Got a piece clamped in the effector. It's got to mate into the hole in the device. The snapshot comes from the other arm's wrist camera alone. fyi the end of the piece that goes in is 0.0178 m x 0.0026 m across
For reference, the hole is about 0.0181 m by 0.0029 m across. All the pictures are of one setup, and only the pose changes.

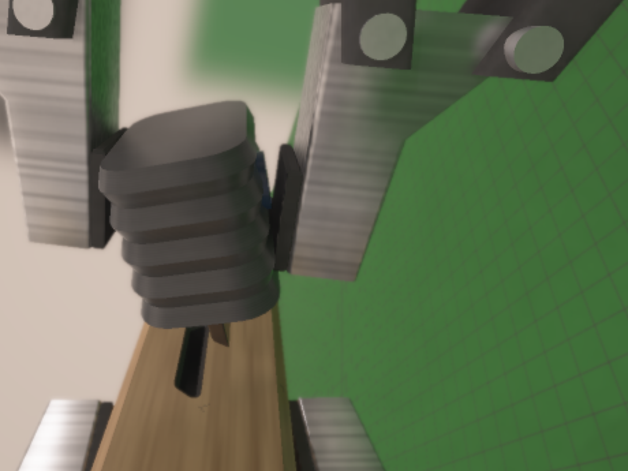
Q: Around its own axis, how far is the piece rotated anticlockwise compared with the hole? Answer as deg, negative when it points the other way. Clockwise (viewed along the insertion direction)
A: 0
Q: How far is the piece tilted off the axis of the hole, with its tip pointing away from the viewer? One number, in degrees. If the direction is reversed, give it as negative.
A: +4
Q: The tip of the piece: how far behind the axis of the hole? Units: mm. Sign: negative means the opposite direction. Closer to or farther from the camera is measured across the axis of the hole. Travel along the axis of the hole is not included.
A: -4.4
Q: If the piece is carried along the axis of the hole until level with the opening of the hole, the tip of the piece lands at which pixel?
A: (221, 372)
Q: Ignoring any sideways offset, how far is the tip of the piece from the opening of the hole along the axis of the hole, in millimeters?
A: 12.7 mm

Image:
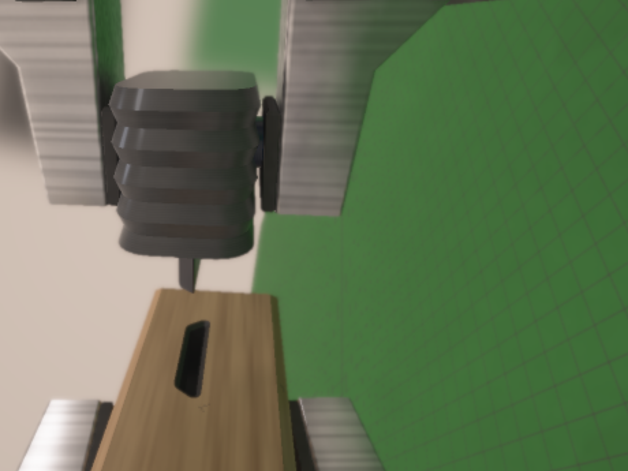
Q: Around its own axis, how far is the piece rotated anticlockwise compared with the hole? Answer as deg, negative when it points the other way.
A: 0
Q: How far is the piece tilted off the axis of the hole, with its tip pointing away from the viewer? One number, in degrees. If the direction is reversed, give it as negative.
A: 0
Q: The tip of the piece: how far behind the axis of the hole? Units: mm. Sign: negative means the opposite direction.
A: 0.0
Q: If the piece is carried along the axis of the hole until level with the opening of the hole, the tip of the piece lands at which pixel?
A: (193, 354)
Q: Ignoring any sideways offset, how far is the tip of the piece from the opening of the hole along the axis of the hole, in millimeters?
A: 18.0 mm

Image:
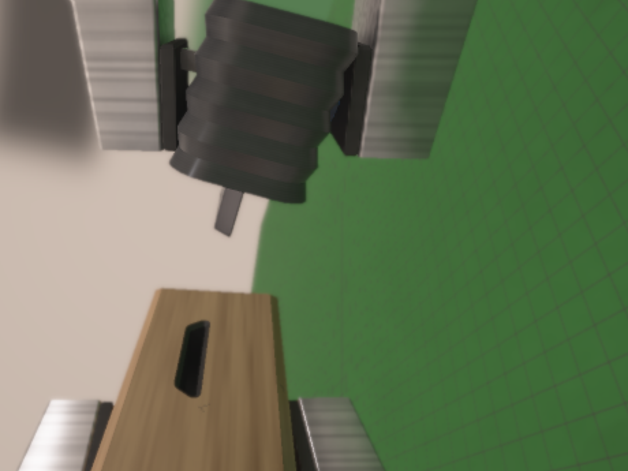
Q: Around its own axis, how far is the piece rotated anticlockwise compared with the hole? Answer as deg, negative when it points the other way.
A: 0
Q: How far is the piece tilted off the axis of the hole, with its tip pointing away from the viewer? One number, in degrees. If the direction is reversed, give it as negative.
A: -2
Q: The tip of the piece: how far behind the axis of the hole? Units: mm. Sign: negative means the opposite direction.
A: +0.3
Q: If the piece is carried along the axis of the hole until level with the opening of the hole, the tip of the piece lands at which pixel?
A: (221, 353)
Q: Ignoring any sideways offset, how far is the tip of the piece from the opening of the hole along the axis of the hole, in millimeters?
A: 26.7 mm

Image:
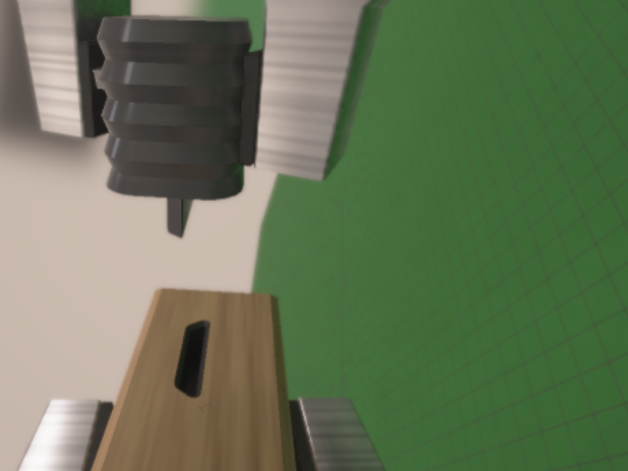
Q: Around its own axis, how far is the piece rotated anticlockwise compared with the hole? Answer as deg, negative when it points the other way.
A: 0
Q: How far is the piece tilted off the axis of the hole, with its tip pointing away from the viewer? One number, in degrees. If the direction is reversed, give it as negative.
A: +2
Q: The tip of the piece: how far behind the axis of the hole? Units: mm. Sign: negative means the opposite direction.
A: +2.4
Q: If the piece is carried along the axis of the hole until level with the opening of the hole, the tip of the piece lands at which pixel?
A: (183, 345)
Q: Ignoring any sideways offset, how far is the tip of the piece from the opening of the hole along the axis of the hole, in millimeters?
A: 26.0 mm
